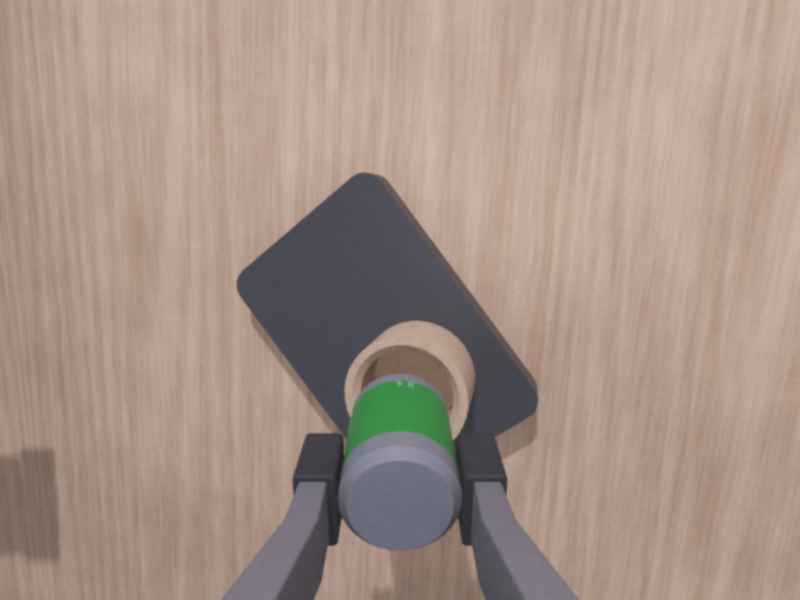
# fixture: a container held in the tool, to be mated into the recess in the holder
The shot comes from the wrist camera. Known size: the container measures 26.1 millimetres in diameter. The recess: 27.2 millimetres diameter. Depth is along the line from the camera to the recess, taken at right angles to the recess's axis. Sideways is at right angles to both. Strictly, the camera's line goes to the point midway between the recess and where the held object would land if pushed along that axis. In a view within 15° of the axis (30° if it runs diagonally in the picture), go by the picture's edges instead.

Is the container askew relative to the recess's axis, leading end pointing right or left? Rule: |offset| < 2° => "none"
left
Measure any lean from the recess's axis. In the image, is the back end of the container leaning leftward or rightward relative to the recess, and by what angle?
Rightward, 15°
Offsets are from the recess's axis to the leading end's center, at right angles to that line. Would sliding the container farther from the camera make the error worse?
Yes
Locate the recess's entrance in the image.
(404, 398)
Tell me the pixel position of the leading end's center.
(399, 414)
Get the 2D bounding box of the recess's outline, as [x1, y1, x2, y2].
[358, 352, 452, 443]
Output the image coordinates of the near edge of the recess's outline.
(428, 359)
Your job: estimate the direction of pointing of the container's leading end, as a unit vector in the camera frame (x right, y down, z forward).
[0.00, -0.30, 0.95]
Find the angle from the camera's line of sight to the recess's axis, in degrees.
25
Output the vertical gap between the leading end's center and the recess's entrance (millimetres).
5.5
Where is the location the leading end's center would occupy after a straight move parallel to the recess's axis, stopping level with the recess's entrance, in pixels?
(404, 406)
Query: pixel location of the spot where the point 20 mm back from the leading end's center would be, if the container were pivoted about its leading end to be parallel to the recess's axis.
(380, 447)
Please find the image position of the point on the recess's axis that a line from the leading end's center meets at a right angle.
(400, 405)
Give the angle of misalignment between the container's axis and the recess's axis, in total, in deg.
15
